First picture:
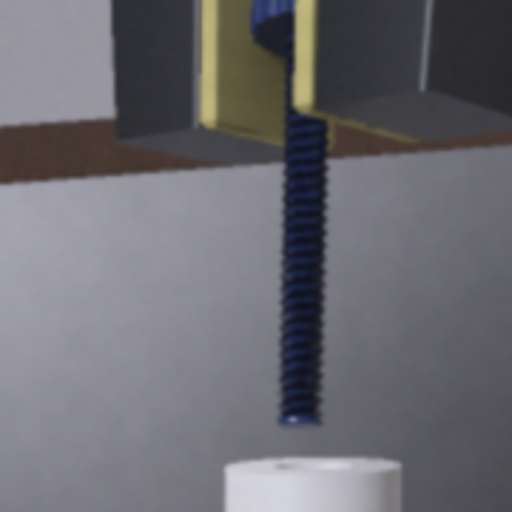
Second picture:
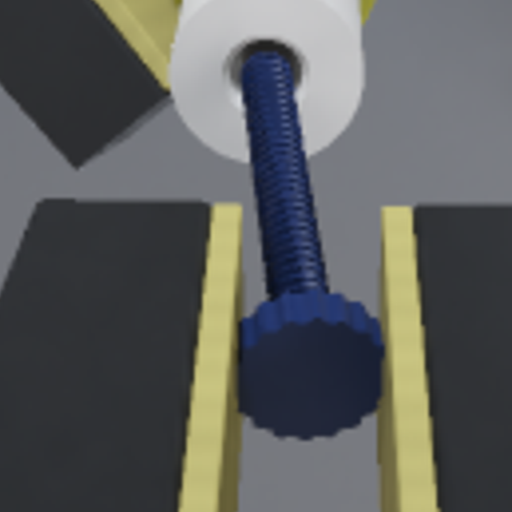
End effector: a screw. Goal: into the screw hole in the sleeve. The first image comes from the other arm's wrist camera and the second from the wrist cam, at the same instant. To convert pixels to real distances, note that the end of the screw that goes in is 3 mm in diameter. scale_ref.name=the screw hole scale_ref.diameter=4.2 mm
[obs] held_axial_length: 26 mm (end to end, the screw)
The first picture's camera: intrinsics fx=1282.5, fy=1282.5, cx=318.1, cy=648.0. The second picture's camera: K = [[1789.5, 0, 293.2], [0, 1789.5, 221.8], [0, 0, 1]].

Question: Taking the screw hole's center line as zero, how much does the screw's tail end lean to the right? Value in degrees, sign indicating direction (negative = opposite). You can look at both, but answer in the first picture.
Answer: 2
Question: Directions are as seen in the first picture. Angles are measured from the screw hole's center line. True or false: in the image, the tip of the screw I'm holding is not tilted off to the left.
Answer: False
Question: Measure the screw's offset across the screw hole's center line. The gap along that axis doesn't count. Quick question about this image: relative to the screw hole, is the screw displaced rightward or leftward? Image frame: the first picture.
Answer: It's displaced leftward.
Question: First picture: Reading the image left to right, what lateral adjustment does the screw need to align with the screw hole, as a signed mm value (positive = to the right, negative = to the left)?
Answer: +1 mm
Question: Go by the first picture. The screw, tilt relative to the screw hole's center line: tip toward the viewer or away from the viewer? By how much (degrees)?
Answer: Toward, 12°
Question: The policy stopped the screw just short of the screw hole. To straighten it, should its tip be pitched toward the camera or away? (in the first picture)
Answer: Its tip should be pitched away from the camera.
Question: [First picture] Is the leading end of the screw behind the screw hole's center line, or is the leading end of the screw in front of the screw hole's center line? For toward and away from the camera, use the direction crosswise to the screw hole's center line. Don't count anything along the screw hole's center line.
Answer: In front
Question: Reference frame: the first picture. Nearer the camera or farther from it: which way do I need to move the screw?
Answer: Farther from it.
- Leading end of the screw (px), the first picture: (299,426)
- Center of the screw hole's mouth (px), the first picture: (313,465)
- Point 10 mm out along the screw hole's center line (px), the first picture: (310,303)
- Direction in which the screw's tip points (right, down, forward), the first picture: [-0.02, 1.00, 0.04]
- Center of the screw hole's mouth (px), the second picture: (266,76)
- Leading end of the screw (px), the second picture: (265,73)
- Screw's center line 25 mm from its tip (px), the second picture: (308,367)
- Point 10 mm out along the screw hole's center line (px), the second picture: (260,146)
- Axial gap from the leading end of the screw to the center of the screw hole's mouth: 3 mm
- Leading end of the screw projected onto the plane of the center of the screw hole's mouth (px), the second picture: (266,57)
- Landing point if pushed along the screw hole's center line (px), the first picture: (300,467)
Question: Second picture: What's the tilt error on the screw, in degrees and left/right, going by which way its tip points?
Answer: 7° left
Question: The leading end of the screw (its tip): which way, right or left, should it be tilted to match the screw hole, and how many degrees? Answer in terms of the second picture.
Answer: Right, 7°
